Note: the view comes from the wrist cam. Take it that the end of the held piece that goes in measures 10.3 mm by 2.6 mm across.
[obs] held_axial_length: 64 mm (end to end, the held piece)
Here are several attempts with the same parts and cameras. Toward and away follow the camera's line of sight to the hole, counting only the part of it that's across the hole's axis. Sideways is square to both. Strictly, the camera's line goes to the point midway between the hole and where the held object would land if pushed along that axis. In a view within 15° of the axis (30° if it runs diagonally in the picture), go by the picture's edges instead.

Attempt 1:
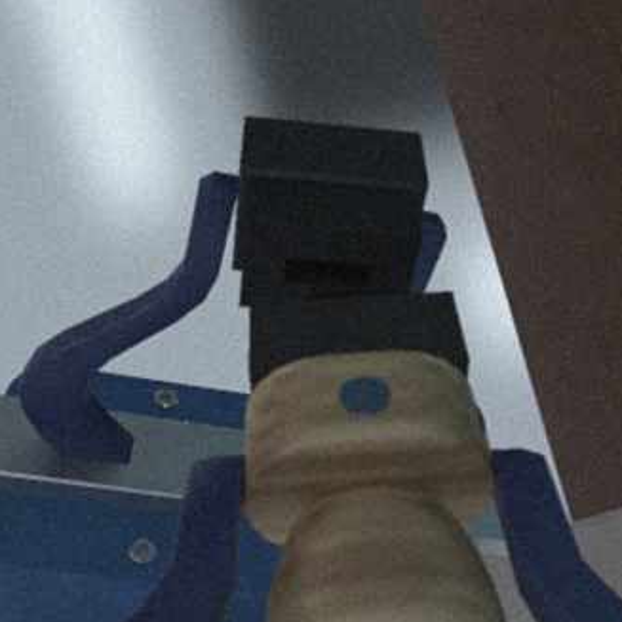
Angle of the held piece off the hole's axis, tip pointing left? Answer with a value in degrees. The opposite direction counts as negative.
+3
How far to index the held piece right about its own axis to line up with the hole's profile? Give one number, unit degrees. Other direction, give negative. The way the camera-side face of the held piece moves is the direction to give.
+8
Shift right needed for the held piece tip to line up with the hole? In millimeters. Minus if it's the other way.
-2.3
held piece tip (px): (346, 298)

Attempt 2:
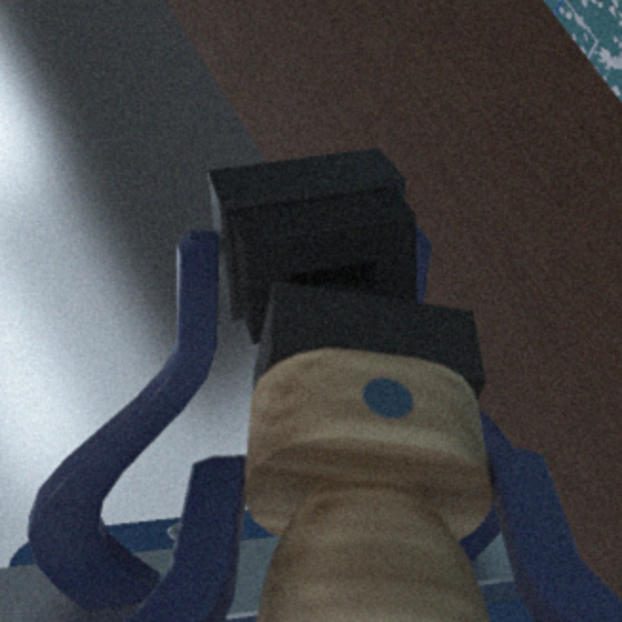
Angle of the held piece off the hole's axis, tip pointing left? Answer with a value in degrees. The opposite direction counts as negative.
-18
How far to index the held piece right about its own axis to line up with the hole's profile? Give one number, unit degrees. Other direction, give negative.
-13
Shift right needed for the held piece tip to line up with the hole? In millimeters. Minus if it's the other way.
-1.8
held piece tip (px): (358, 295)

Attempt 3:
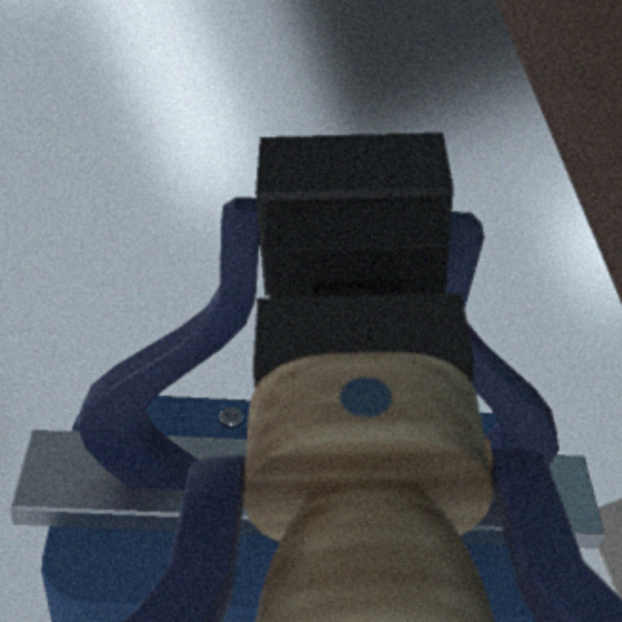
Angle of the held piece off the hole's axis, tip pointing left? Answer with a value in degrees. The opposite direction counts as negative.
0
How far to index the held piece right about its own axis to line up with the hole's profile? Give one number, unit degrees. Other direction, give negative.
0
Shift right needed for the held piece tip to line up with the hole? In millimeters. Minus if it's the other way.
0.0
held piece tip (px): (357, 295)

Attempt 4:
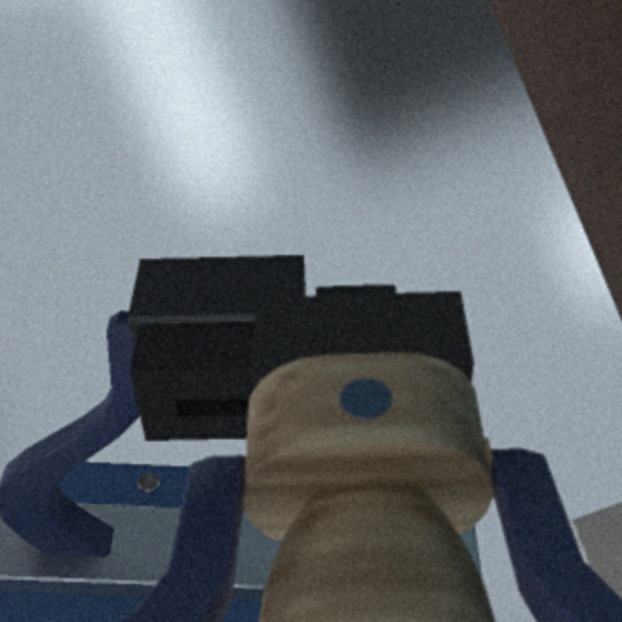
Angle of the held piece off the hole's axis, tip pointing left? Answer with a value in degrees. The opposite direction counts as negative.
+1
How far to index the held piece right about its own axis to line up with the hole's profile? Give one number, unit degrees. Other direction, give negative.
0
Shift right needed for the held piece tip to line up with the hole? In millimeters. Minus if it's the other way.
-18.5
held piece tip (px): (355, 292)

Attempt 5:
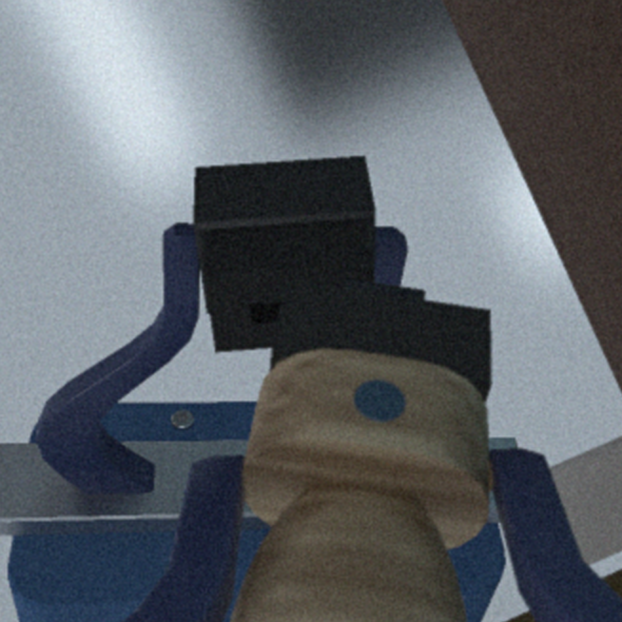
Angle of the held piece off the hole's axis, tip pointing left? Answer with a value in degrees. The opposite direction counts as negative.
-11
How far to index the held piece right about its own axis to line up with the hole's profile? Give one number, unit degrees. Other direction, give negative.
-7
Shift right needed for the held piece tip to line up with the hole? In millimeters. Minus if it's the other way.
-12.7
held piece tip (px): (384, 290)

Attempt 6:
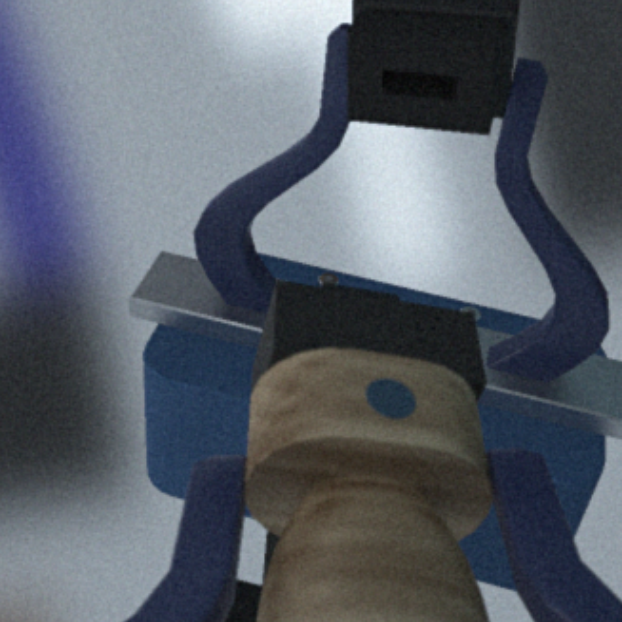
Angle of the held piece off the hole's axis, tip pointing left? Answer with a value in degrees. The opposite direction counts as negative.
+16
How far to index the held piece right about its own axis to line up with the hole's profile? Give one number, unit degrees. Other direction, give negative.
-15
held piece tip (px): (358, 295)

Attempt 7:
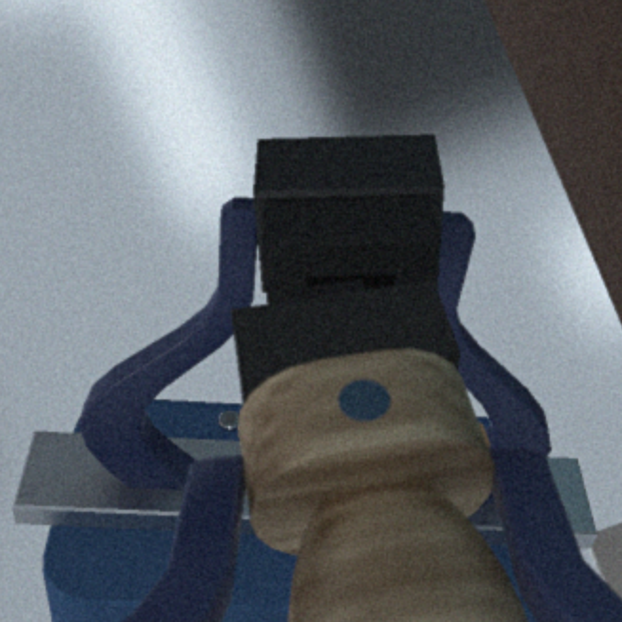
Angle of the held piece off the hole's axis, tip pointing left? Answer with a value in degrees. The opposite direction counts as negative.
+10
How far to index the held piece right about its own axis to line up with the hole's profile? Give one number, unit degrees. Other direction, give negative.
0
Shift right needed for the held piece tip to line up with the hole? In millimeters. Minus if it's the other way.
+3.8
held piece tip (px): (322, 291)

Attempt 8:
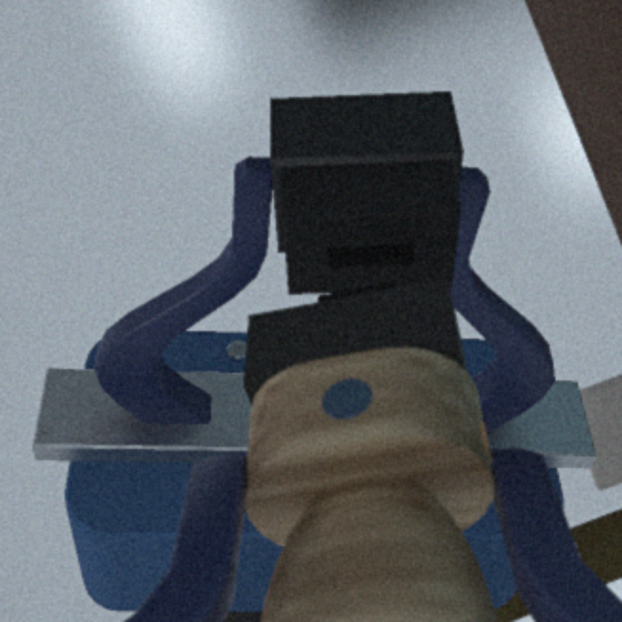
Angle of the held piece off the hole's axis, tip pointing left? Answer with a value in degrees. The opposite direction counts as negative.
-1
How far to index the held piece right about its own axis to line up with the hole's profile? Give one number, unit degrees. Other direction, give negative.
+12
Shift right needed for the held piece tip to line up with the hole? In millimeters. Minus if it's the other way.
+2.2
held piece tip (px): (358, 295)
